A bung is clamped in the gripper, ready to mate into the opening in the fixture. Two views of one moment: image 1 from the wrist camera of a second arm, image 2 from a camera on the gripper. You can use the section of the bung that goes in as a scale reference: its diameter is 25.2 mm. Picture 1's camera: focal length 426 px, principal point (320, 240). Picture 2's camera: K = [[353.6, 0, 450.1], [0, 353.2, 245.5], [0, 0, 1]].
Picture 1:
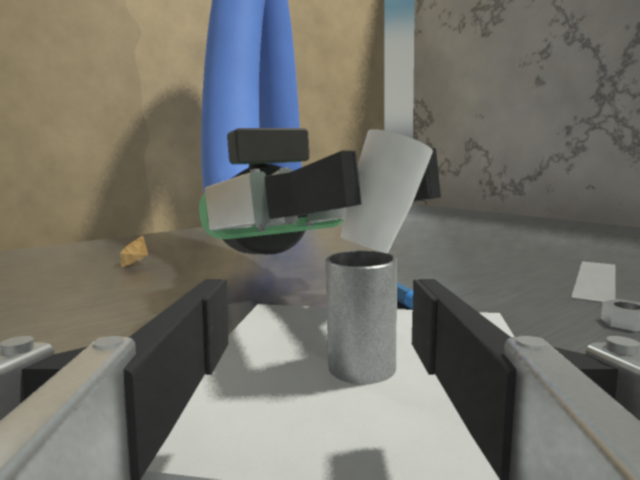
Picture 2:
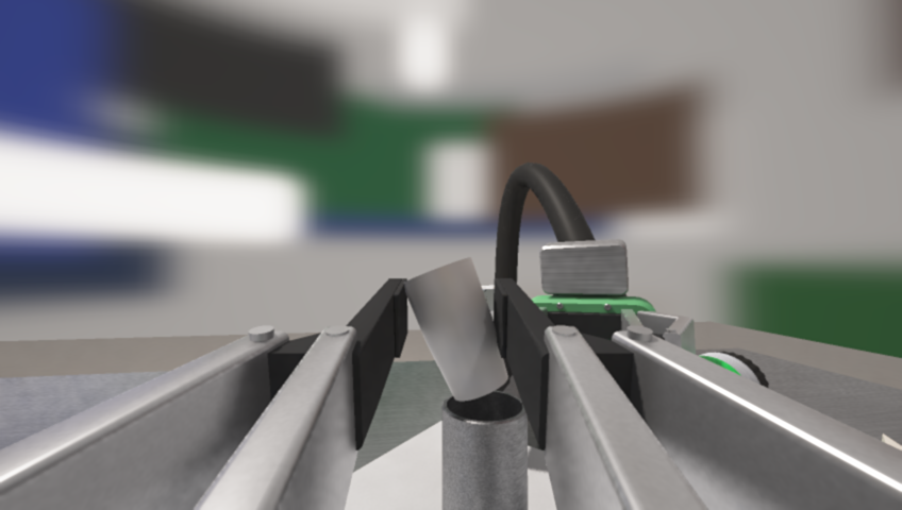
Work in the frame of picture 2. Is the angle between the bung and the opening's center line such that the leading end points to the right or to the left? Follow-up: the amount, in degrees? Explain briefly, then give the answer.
Leading end at (481, 386)
30 mm back along its center line: (450, 305)
If it were straight, that would be at (480, 300)
The difference has a component of 30.8 px to the left
At about 2.82 px/mm, that's 30.8 / 2.82 = 10.9 mm
Its back end leans asin(10.9 / 30) = 21° that way, so its leading end points to the right
Answer: Right, 21°
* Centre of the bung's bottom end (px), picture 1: (363, 244)
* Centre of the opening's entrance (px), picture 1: (360, 258)
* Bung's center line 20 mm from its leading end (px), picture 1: (380, 197)
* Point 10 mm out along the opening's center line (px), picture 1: (360, 234)
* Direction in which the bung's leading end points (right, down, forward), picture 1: [-0.32, 0.94, 0.08]
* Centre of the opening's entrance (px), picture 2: (484, 404)
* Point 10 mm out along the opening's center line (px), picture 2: (484, 374)
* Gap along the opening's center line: 5.7 mm
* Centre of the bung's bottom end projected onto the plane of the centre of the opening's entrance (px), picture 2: (481, 403)
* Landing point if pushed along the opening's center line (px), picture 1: (364, 258)

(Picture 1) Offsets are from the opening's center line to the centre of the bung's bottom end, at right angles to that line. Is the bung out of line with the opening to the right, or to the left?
right

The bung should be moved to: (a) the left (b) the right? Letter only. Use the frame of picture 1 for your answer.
a

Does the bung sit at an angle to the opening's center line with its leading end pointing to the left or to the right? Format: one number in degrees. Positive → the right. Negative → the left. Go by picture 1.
-20

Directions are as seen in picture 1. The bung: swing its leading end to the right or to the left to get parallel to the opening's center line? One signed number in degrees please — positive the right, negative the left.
20
